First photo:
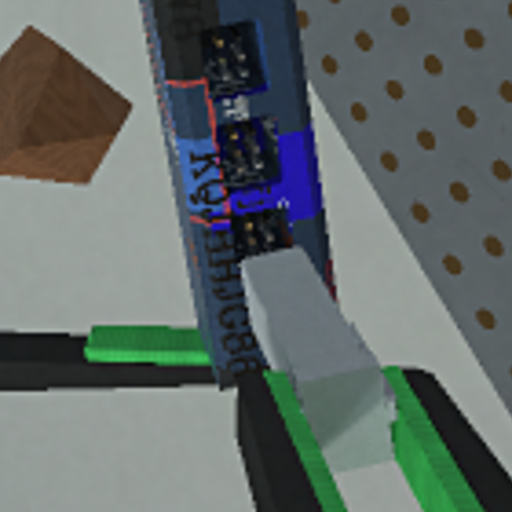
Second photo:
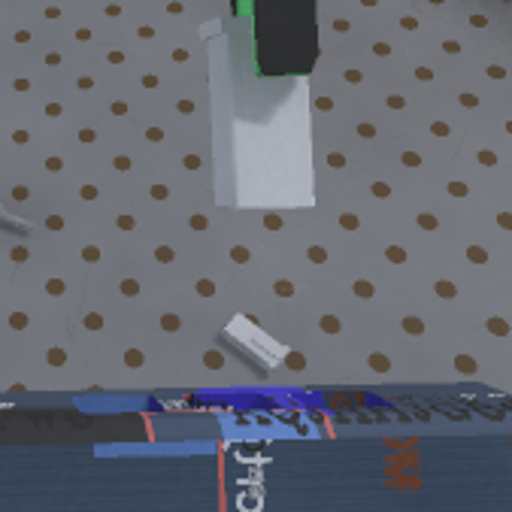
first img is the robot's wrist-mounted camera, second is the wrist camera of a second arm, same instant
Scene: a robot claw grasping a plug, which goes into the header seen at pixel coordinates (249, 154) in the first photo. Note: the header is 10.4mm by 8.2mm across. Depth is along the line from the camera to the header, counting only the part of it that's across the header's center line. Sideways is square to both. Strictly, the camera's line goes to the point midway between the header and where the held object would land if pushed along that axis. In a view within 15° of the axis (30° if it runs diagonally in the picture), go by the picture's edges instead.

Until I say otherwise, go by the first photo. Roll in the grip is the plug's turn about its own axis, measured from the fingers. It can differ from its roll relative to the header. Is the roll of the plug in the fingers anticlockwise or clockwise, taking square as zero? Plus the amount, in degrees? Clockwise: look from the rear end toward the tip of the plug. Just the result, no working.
11.9° anticlockwise

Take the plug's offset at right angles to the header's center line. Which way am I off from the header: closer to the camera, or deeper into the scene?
Deeper into the scene.

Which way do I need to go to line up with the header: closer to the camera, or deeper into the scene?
Closer to the camera.

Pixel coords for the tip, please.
(277, 287)

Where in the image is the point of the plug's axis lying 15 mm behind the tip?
(320, 370)

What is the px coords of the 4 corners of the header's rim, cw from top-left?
(213, 125), (274, 113), (285, 182), (225, 195)

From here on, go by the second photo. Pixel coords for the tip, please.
(263, 208)

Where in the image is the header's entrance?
(229, 401)

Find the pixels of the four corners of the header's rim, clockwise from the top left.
(177, 394), (259, 392), (284, 409), (196, 411)

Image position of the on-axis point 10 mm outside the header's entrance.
(225, 318)

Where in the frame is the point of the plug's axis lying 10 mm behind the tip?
(259, 125)

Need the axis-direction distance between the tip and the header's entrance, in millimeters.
23.6

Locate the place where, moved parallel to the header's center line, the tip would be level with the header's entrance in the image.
(272, 408)

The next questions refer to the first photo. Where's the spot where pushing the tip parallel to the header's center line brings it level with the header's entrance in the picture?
(227, 186)
